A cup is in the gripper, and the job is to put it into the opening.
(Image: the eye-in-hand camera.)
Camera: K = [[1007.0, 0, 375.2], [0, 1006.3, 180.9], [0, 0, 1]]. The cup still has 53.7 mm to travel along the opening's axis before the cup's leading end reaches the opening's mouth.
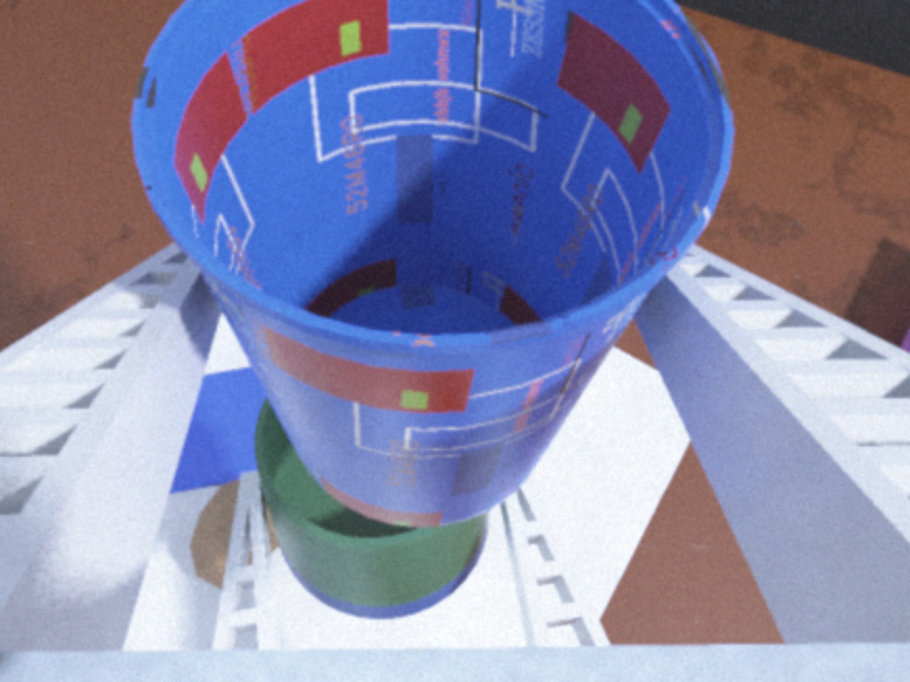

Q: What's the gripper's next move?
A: Swing the cup's back end 2° left and 5° away from the camera, pivoting on its tip. Shift the cup 11.1 mm left and 24.3 mm away from the camera. Then push it straight in.
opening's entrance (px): (373, 430)
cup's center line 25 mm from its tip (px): (421, 330)
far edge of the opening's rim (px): (366, 338)
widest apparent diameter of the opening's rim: 223 px
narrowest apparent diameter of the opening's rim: 198 px
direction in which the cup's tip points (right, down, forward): [0.02, 0.64, 0.77]
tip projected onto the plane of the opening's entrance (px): (425, 516)
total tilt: 5°
